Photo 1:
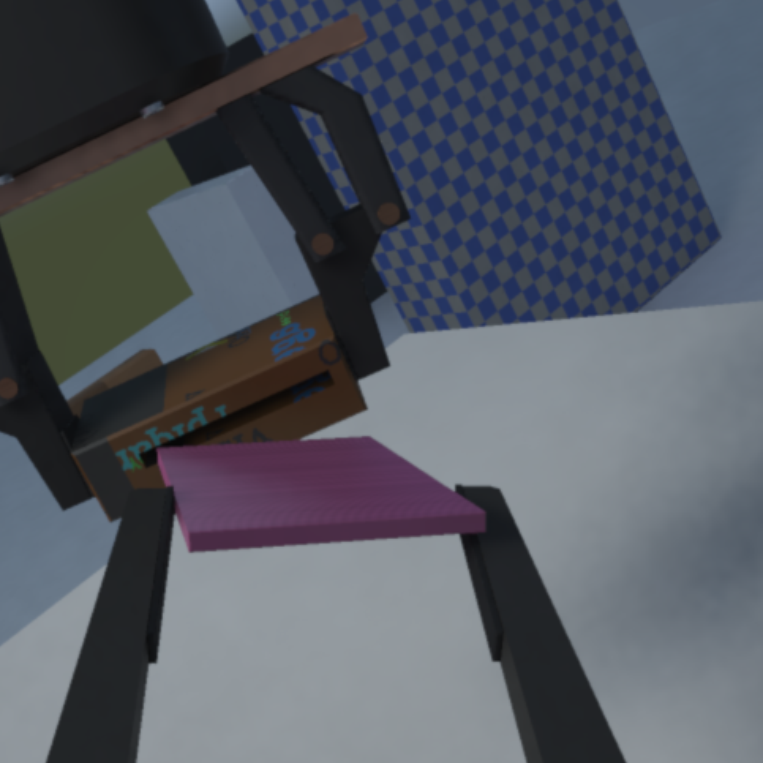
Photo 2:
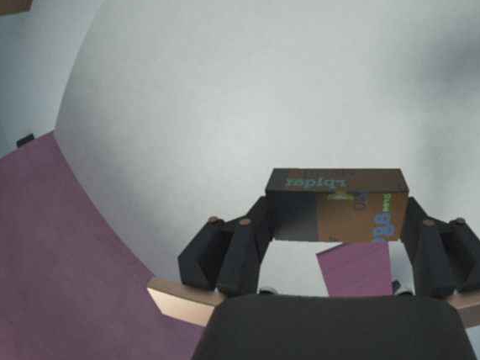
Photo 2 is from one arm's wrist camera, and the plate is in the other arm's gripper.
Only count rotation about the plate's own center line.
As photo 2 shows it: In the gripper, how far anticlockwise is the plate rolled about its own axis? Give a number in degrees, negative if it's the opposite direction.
-2

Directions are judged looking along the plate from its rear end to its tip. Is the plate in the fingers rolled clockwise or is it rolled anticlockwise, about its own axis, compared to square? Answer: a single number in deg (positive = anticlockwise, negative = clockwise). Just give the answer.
2

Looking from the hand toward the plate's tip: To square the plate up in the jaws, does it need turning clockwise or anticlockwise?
Clockwise

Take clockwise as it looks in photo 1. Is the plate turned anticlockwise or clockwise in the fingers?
Anticlockwise
